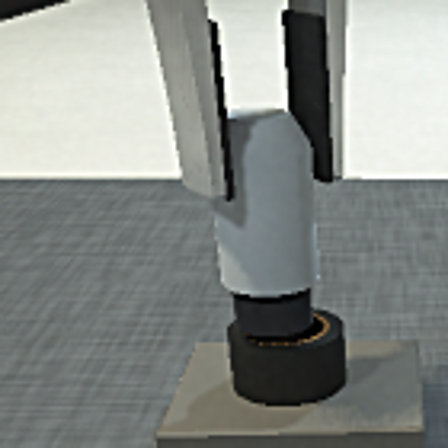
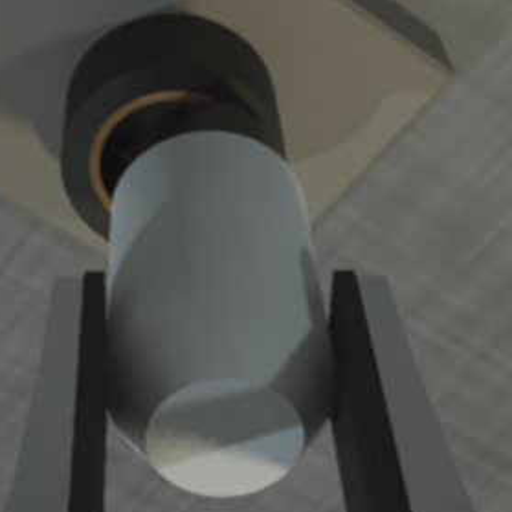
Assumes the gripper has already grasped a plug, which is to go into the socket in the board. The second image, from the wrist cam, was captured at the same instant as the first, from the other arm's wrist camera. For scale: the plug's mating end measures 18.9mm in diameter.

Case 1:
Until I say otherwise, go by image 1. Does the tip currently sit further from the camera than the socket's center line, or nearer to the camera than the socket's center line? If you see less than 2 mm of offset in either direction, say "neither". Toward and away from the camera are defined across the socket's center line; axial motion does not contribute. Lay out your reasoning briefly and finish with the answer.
Image 1: tip at (275,332), socket at (286,327)
Image 2: tip at (203,156), socket at (172,165)
Let g be the gap along the axis, d the offset away from image 1's camera, and s the offset to the right in image 1
s ≈ -2.6 mm
In image 1 it looks -0.9 mm out along the axis: 0.92 g + 0.39 d = -0.9
In image 2 it looks -1.1 mm out along the axis: 0.51 g + 0.74 d - 0.44 s = -1.1
Solving: g = 0.4 mm, d = -3.3 mm
So: nearer

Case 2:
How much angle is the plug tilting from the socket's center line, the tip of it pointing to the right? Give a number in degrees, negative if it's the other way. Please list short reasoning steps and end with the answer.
Tip at (275,332)
50 mm back along its center line: (257,126)
If it were straight, that would be at (257,127)
The difference has a component of 0.3 px to the right
At about 4.59 px/mm, that's 0.3 / 4.59 = 0.1 mm
Its back end leans asin(0.1 / 50) = 0° that way
So: 0
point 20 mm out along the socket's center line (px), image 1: (279,251)
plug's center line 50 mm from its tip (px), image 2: (223,418)
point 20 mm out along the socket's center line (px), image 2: (176,253)
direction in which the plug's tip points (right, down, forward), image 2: [0.01, -0.55, 0.83]
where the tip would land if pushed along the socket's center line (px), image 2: (203,154)
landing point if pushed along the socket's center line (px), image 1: (275,333)
